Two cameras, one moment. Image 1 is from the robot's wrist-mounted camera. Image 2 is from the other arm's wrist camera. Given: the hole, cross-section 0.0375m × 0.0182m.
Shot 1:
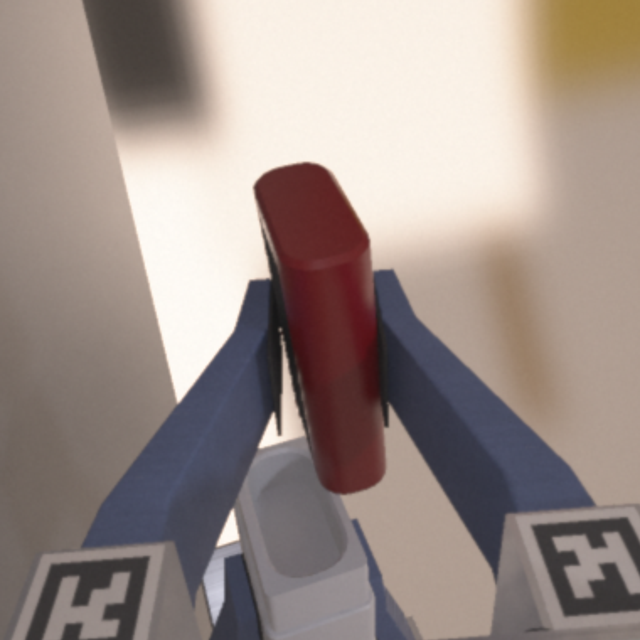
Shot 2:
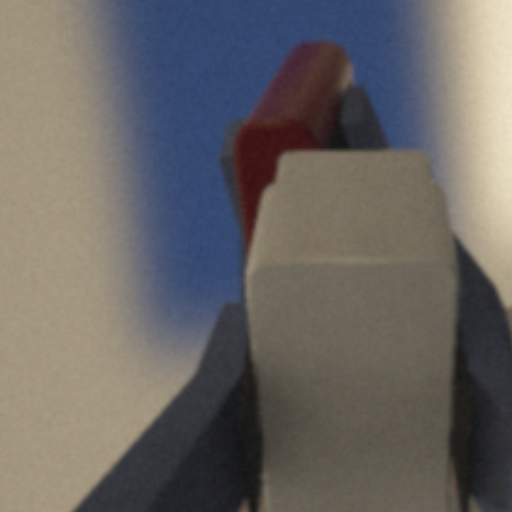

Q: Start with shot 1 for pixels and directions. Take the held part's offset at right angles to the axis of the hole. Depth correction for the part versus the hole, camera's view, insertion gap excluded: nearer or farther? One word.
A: nearer

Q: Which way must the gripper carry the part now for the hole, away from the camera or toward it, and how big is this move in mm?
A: Toward the camera, 6 mm.

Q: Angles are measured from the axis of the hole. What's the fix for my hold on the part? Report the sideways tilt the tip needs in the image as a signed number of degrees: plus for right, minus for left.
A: -3°

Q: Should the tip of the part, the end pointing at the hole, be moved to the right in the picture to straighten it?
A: No

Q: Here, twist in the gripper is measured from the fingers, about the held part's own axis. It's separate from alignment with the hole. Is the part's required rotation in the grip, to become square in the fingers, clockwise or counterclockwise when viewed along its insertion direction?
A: Clockwise

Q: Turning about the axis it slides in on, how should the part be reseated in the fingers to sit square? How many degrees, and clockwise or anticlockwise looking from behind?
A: 12 degrees clockwise

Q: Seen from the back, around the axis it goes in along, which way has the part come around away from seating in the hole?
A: Clockwise

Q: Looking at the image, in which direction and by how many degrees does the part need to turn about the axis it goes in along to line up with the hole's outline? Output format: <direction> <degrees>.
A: counterclockwise 4

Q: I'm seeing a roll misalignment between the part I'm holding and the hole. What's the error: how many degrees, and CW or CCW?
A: 4° CW

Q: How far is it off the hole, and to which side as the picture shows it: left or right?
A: 13 mm to the right

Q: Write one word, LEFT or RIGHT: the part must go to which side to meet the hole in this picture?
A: LEFT

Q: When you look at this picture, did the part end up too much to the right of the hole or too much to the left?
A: right

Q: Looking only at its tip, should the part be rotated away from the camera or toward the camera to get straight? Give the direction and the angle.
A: Toward the camera, 5°

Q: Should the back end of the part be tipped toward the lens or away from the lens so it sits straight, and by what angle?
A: Away from the lens, 5°
